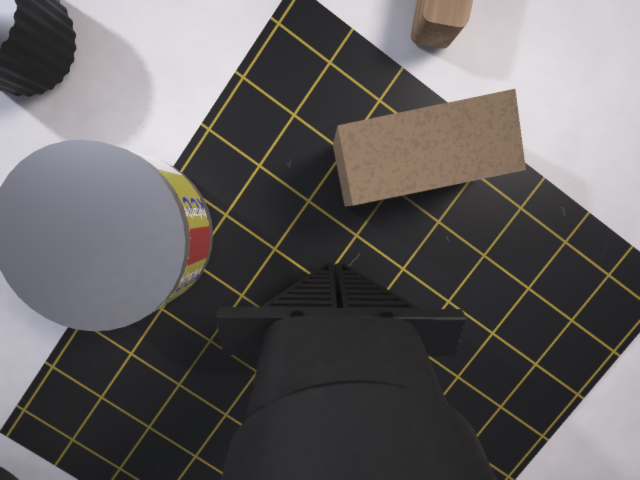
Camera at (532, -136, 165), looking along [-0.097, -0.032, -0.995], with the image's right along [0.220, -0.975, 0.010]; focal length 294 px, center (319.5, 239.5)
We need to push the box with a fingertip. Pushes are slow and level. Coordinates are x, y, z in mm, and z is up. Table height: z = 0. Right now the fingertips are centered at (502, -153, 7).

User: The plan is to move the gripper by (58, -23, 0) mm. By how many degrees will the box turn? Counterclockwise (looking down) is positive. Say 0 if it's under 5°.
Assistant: -12

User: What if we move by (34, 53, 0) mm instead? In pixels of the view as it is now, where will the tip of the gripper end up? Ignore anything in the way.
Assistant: (251, 186)

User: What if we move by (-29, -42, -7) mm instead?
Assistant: (393, 331)
